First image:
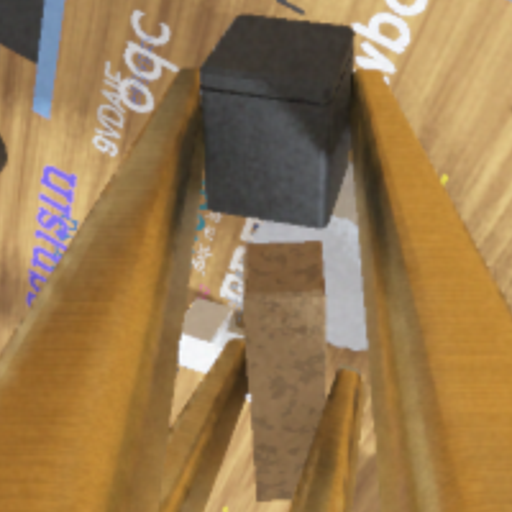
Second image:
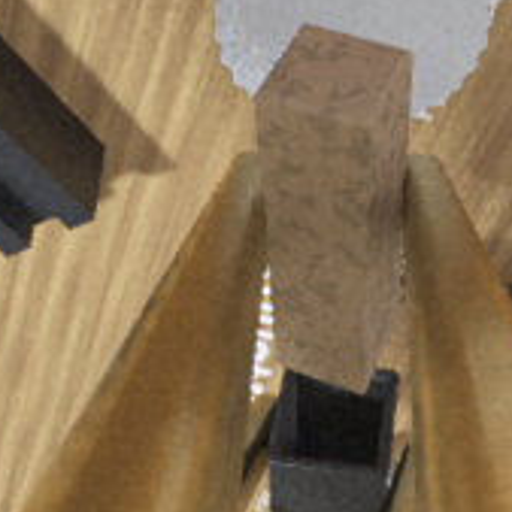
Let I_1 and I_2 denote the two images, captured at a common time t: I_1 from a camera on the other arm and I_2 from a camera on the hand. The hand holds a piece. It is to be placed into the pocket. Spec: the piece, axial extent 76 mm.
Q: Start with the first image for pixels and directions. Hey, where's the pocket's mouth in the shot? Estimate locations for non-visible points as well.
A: (280, 184)
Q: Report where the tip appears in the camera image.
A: (283, 266)
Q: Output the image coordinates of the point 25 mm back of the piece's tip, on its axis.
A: (286, 341)
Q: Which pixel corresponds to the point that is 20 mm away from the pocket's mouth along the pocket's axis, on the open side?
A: (280, 254)
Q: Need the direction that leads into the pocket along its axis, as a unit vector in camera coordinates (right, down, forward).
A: [0.01, -0.87, -0.49]
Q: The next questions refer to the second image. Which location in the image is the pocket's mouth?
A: (335, 414)
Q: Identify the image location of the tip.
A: (337, 344)
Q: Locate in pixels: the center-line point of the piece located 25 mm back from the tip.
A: (337, 270)
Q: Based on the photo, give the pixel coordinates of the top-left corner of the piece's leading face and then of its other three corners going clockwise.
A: (316, 299), (392, 325), (361, 392), (281, 364)
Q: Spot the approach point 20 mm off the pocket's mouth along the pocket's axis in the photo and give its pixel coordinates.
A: (336, 367)
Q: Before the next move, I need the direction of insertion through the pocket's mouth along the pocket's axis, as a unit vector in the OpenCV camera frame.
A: [-0.04, 0.67, 0.74]
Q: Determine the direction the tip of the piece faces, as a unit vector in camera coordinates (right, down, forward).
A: [-0.01, 0.69, 0.72]
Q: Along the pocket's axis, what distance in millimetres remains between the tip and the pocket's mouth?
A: 25.5 mm
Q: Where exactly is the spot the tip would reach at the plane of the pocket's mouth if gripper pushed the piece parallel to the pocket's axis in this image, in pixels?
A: (335, 405)
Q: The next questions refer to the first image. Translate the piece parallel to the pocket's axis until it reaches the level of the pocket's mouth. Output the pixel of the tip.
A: (283, 179)
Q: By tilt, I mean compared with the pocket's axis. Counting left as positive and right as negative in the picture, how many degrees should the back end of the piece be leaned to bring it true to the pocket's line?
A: 1.8°
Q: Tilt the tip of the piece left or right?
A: Right
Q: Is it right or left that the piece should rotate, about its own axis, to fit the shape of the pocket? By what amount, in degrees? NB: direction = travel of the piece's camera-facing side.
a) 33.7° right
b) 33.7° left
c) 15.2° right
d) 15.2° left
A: d
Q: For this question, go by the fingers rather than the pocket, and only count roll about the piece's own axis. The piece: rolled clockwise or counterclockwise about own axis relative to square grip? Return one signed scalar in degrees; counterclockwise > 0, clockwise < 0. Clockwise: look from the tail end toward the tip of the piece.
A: -21.7
